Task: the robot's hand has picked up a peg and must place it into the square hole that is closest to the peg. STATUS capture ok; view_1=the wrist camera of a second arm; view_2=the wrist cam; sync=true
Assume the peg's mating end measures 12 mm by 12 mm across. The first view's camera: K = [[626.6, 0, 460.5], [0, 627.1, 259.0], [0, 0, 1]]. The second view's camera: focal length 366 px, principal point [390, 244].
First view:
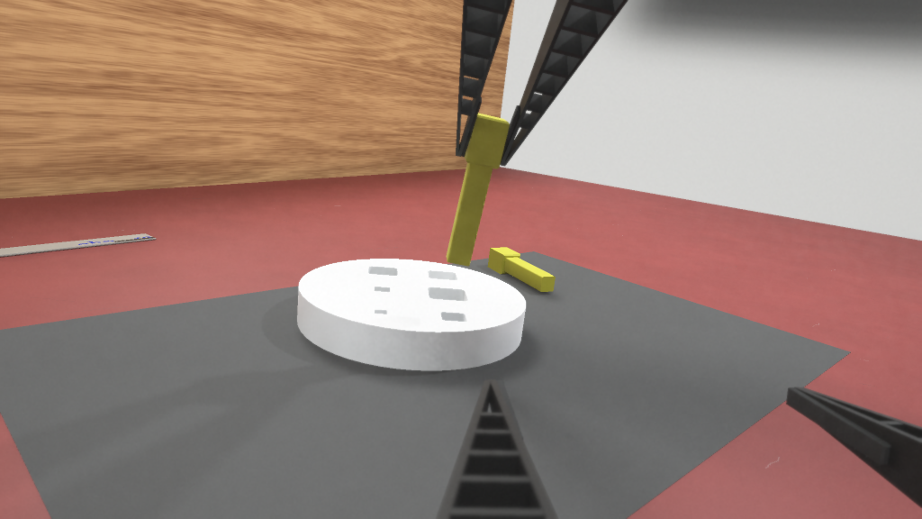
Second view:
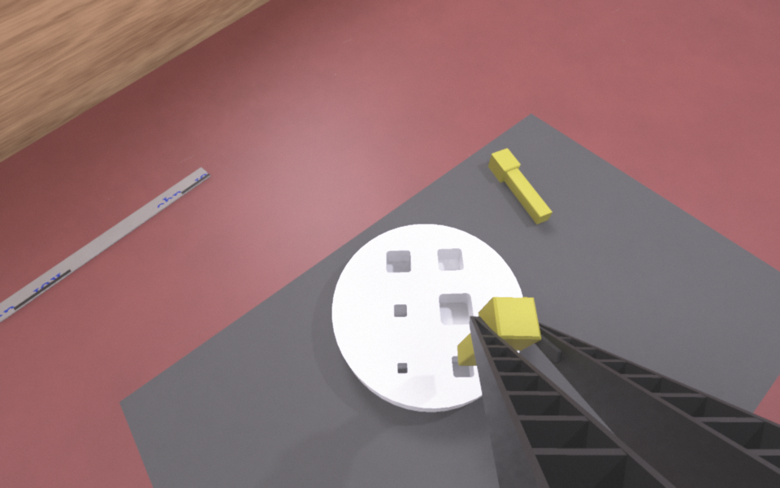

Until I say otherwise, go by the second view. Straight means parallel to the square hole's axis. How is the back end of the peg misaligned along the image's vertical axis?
Tilted down

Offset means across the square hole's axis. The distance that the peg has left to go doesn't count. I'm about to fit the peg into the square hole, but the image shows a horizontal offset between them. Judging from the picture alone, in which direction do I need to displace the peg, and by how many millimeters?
Right, 1.2 mm.

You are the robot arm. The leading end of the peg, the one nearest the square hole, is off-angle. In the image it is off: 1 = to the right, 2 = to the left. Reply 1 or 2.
2

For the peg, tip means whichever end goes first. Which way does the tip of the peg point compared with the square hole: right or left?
Left

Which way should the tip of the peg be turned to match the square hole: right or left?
Right
